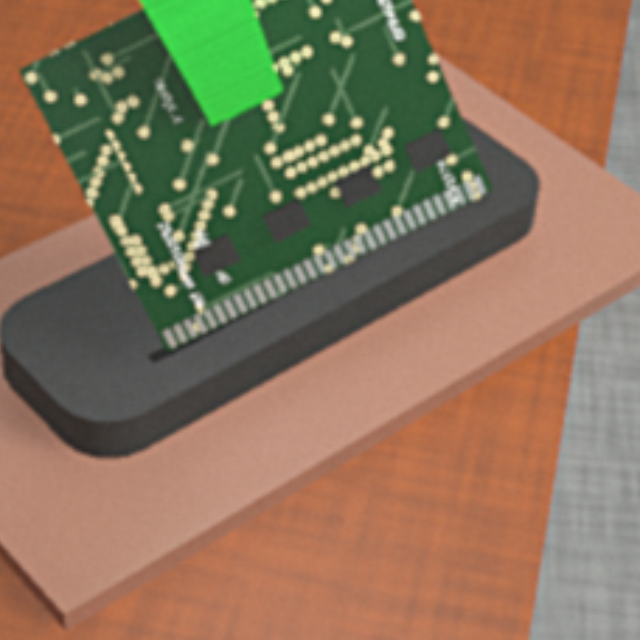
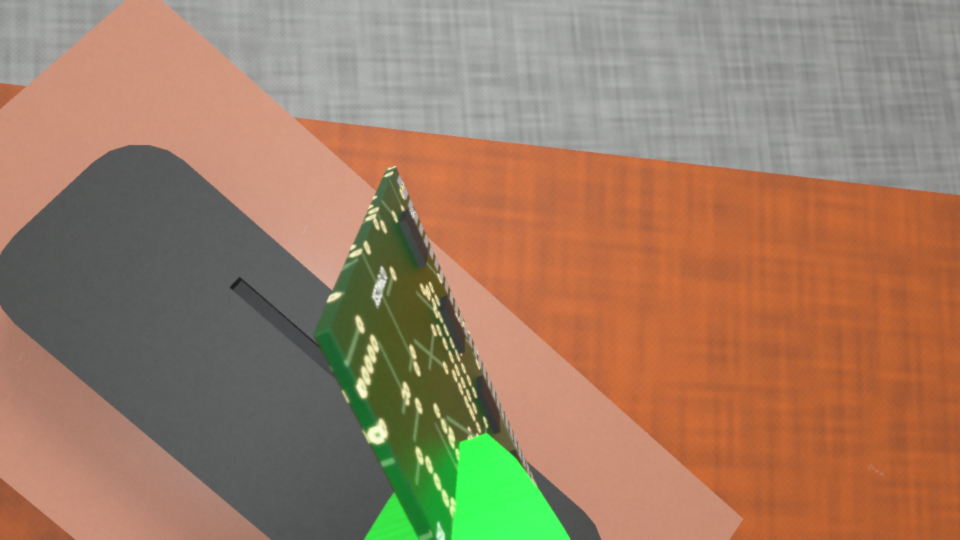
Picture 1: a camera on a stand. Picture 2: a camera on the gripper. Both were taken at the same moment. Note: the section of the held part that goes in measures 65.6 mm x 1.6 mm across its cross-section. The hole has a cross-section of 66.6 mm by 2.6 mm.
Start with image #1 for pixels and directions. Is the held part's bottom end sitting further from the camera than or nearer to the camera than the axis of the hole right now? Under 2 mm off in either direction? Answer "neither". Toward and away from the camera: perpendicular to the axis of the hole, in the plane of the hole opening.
nearer
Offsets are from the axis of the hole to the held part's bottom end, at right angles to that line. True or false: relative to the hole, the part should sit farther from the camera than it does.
True
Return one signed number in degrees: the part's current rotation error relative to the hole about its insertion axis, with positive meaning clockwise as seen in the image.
25
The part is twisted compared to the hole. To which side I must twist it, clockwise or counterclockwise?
Counterclockwise
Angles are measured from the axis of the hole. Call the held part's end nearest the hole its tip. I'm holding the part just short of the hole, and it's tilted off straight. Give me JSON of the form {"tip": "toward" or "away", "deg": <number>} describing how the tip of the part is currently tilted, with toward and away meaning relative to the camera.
{"tip": "toward", "deg": 17}
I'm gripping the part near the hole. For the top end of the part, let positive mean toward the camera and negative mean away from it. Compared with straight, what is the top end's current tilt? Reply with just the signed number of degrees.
-17
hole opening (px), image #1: (289, 286)
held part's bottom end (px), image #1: (330, 269)
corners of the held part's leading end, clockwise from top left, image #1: (172, 346), (485, 191), (487, 193), (173, 349)
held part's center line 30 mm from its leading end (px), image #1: (261, 126)
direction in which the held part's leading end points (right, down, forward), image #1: [0.40, 0.83, 0.39]
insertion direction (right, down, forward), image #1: [-0.05, 0.74, 0.67]
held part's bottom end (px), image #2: (472, 350)
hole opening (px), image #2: (376, 405)
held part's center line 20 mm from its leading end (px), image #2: (472, 415)
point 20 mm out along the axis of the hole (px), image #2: (390, 409)
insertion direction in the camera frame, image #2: [-0.22, 0.15, 0.96]
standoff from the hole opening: 17.9 mm
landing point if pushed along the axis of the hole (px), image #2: (451, 354)
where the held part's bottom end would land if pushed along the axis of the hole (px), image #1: (325, 340)
